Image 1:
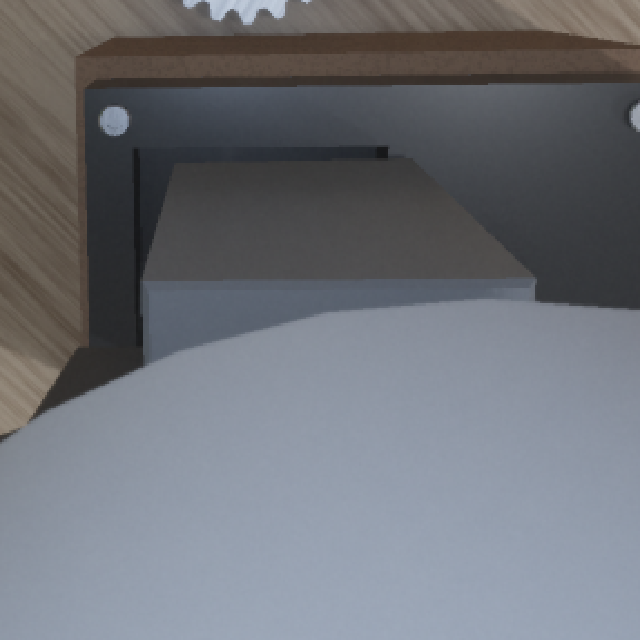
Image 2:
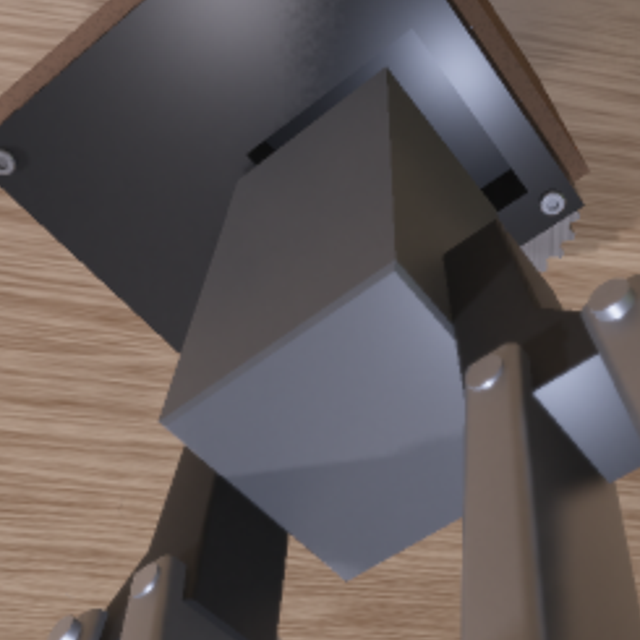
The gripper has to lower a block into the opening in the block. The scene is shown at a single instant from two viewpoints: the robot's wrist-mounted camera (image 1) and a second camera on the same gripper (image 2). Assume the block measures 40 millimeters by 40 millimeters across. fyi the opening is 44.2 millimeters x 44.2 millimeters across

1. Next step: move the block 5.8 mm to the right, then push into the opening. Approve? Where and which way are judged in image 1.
Not yet. That move goes the wrong way. Shift the block 5.8 mm to the left. Then guide it straight in.
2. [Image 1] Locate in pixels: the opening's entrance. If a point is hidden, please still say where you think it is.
(259, 270)
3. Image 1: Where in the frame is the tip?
(292, 273)
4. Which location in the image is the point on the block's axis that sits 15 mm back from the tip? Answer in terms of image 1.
(297, 295)
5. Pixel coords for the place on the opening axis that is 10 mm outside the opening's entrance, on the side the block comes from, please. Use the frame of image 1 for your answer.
(260, 284)
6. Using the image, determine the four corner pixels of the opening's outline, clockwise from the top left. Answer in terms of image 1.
(132, 148), (388, 146), (383, 391), (136, 388)
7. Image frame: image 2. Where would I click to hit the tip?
(369, 194)
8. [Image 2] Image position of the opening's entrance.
(389, 173)
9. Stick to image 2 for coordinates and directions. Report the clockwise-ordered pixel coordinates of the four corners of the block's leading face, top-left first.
(244, 179), (385, 70), (491, 208), (355, 301)
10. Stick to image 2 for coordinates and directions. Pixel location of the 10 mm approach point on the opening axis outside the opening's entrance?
(390, 191)
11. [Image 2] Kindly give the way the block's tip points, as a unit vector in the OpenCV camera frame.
[-0.03, -0.54, 0.84]
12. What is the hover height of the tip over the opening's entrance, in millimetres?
2.9 mm
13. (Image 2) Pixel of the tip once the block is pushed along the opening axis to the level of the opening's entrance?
(369, 189)
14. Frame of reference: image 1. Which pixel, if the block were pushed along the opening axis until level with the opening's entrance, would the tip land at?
(291, 269)
